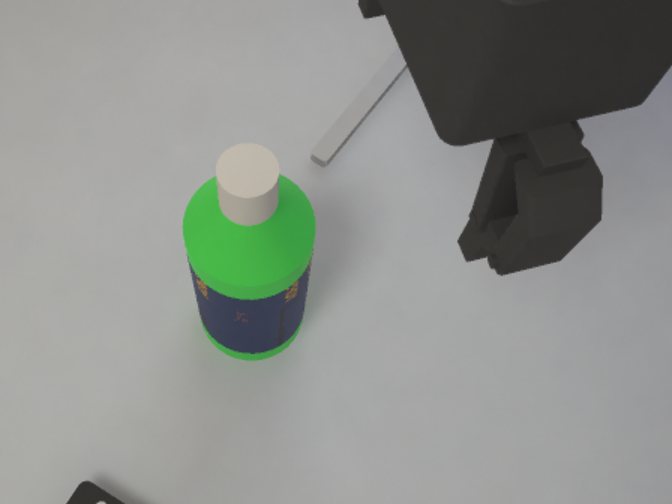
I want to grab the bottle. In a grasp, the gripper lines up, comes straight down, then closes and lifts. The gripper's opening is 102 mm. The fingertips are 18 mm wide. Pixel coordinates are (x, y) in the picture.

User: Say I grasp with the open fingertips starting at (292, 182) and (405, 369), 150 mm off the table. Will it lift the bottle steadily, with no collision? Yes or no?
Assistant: No
